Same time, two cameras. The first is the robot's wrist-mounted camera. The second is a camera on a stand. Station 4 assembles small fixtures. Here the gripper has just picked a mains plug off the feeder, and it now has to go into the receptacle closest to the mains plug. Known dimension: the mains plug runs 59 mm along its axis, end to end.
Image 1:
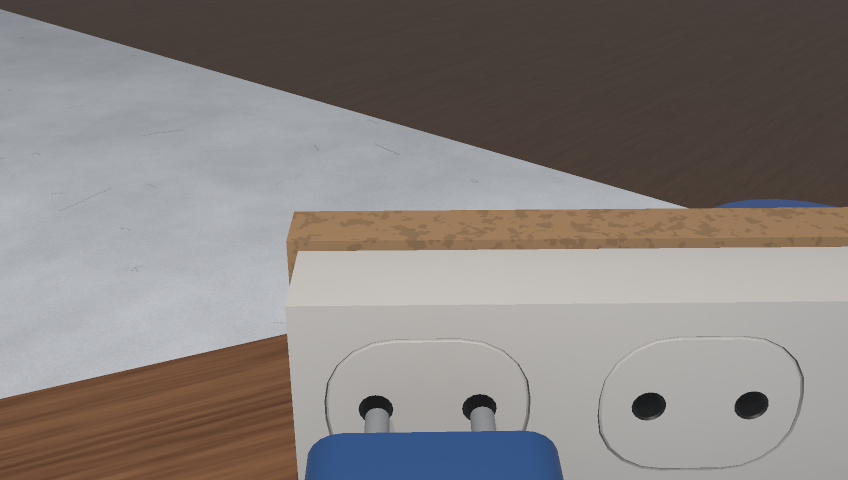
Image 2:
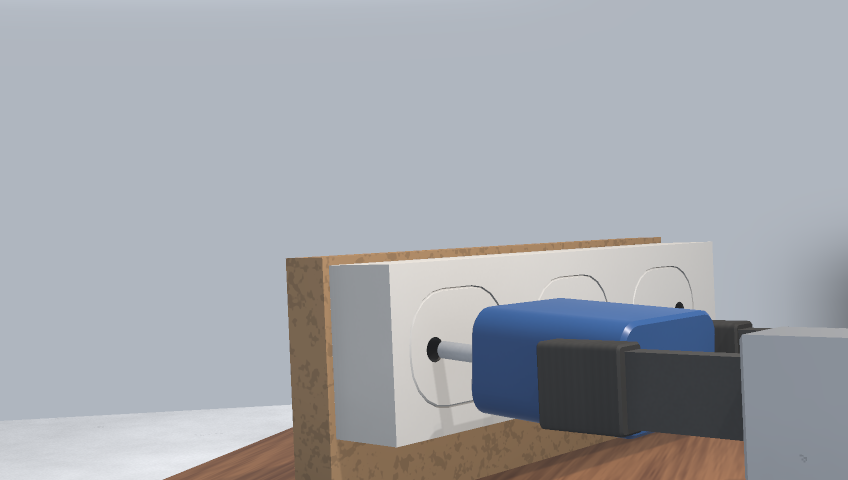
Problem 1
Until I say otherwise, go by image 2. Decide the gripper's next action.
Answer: Tilt the mains plug's tail end 4° toward the top of the picture, pivoting on its tip. Then guide it straight in.
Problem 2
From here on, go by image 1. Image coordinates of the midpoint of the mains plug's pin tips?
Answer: x=429, y=414
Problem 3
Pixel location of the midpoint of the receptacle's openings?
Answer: x=427, y=408
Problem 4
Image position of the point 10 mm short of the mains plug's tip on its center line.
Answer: x=431, y=453
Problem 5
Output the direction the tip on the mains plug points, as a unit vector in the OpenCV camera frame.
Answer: [-0.02, -0.50, 0.87]
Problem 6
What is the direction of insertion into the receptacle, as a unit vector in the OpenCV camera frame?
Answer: [-0.02, -0.44, 0.90]
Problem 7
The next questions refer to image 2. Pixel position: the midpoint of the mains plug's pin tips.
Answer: x=466, y=345
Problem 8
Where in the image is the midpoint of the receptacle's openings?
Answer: x=460, y=345
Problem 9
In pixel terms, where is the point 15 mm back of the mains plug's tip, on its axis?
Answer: x=513, y=351
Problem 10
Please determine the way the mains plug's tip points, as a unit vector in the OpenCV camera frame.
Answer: [-0.74, -0.04, 0.68]
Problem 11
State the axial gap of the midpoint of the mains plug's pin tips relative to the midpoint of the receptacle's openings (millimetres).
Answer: 1.9 mm
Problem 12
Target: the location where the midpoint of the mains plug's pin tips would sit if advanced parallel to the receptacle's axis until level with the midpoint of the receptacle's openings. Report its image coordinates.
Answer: x=460, y=345
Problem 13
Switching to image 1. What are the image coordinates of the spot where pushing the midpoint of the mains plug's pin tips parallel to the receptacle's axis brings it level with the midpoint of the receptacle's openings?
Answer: x=429, y=408
